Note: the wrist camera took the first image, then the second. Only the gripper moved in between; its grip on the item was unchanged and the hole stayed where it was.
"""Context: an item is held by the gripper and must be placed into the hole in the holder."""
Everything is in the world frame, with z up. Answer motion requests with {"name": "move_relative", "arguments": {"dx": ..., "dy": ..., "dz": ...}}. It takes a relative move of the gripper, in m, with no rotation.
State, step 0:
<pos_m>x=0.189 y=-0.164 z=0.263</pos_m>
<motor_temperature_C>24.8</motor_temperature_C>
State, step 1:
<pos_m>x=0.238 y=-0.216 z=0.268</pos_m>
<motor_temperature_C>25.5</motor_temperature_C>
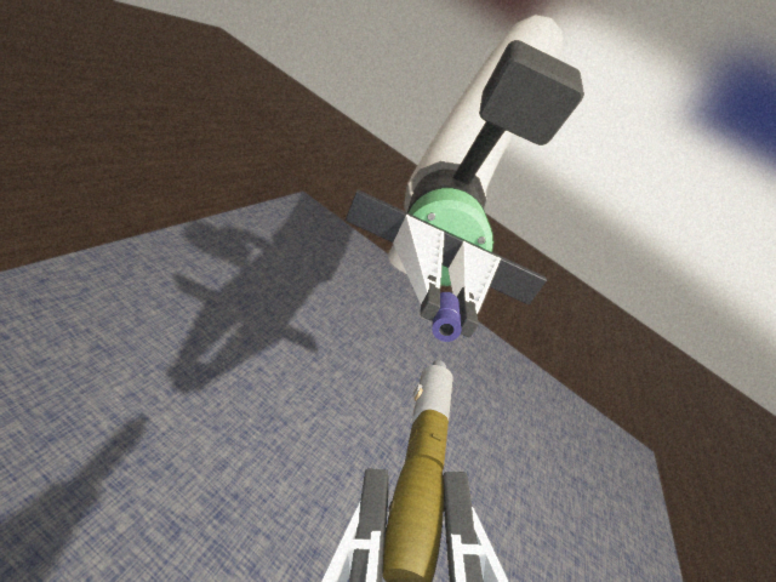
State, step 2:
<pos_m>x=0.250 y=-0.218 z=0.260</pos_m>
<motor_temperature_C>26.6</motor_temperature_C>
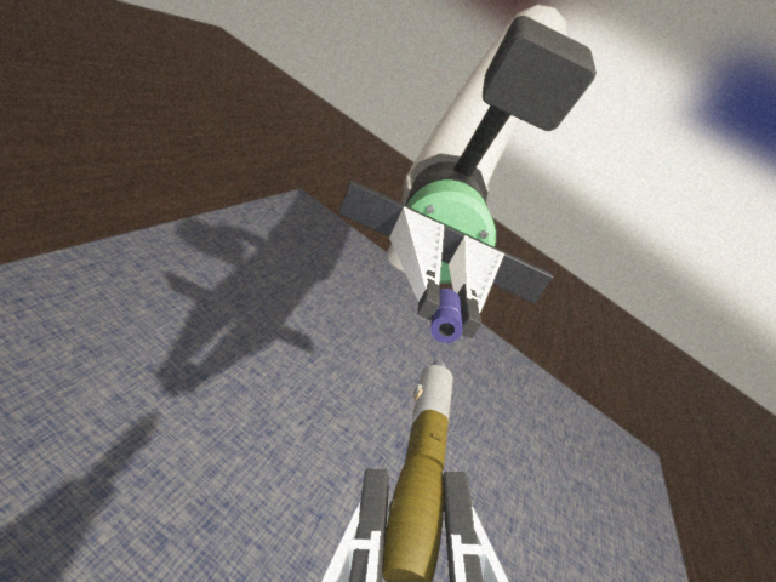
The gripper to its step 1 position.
{"name": "move_relative", "arguments": {"dx": -0.012, "dy": 0.002, "dz": 0.008}}

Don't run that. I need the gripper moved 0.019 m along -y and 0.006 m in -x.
{"name": "move_relative", "arguments": {"dx": -0.006, "dy": -0.019, "dz": 0.000}}
